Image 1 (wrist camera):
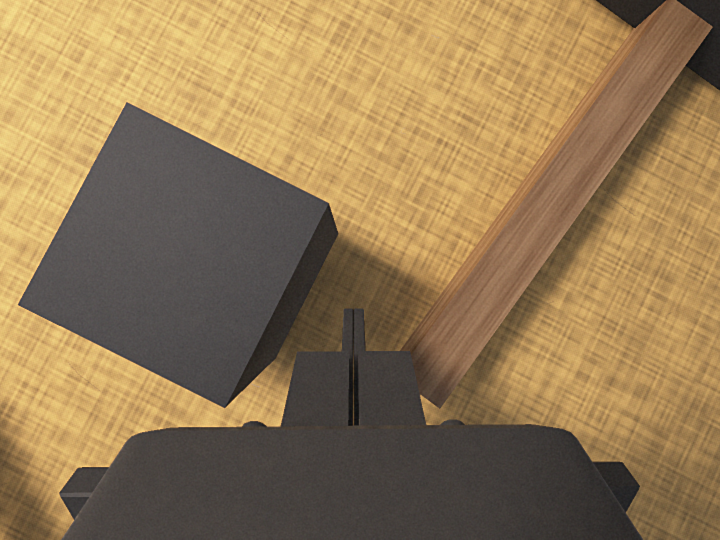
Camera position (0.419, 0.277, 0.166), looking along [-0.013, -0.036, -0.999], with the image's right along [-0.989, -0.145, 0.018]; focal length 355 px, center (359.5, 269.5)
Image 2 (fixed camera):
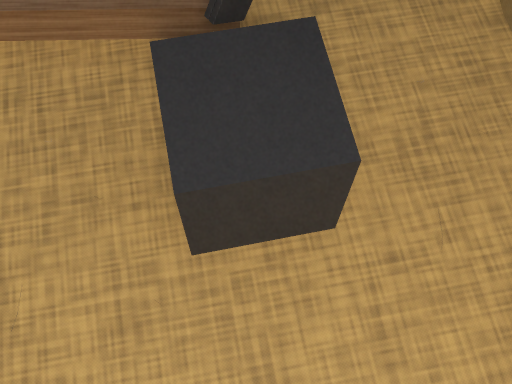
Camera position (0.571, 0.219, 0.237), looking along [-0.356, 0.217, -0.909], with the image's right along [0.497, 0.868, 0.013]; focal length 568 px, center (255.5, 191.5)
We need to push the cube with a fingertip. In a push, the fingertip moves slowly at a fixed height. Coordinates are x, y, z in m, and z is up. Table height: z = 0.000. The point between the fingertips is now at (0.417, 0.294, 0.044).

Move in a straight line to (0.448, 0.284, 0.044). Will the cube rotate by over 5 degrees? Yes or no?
No

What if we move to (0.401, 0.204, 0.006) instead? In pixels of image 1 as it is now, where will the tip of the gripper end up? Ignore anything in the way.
(415, 128)

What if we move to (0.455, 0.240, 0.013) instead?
(284, 184)

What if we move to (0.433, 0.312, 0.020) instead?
(305, 361)
